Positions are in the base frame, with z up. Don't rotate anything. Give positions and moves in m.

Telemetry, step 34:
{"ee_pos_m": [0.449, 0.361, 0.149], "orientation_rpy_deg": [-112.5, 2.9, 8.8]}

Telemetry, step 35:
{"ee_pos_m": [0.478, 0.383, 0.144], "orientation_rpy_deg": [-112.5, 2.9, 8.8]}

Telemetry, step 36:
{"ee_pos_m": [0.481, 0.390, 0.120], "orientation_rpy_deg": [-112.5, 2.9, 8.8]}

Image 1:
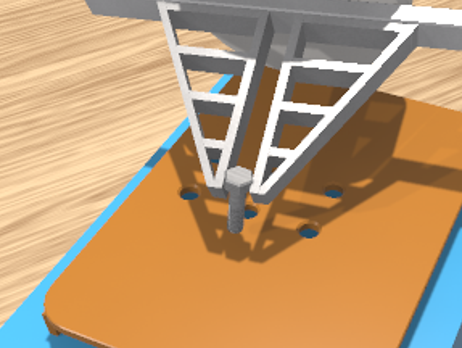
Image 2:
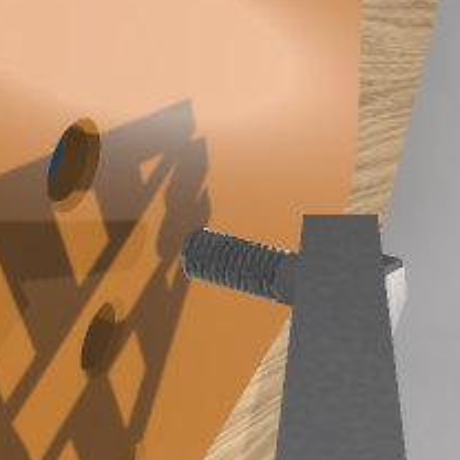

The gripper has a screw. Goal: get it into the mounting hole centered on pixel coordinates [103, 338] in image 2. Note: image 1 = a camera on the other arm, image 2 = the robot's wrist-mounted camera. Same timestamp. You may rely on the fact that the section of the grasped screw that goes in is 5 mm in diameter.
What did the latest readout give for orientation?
[-112.5, 2.9, 8.8]

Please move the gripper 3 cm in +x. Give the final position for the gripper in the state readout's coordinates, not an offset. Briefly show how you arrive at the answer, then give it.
Now at [0.481, 0.390, 0.120]
Move by [0.030, 0.000, 0.000]
x: 0.481 + 0.030 = 0.511
y: 0.390 + 0.000 = 0.390
z: 0.120 + 0.000 = 0.120
Final answer: [0.511, 0.390, 0.120]
